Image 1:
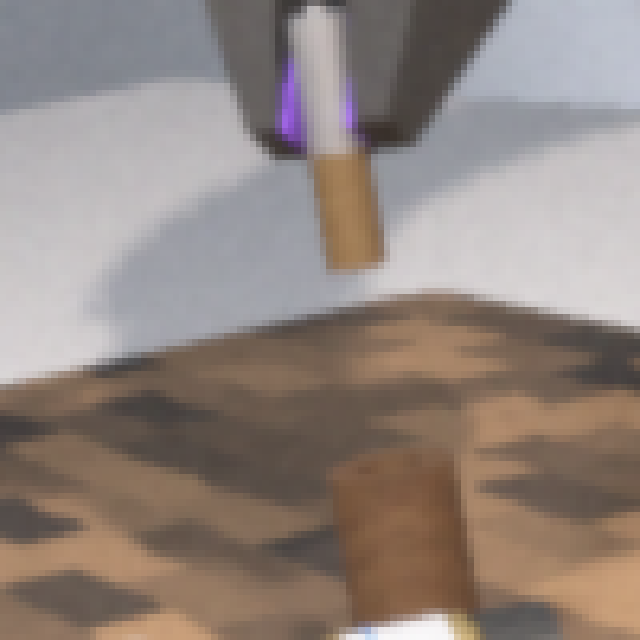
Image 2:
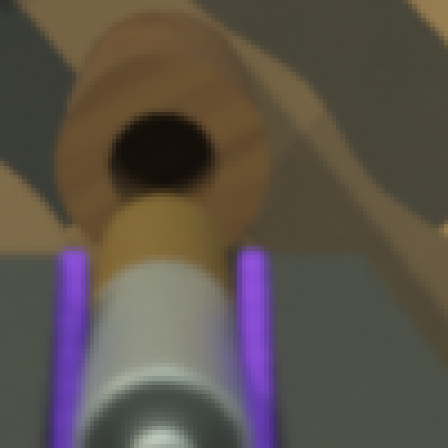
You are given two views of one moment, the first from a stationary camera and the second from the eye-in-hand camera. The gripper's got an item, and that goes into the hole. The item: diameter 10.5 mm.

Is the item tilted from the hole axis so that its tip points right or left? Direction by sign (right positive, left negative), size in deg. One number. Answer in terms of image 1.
0

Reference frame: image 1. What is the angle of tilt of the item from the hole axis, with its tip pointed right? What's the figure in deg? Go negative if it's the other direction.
0
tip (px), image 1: (357, 267)
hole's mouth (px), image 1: (390, 464)
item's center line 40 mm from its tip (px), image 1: (319, 37)
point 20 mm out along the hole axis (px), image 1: (371, 350)
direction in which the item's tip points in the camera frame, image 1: [0.17, 0.98, 0.06]
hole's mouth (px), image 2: (162, 165)
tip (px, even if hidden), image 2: (163, 255)
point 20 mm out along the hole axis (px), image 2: (162, 212)
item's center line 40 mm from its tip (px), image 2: (163, 432)
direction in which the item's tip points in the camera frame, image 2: [0.00, -0.32, 0.95]
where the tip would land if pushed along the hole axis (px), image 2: (162, 165)
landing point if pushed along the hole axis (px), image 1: (390, 464)
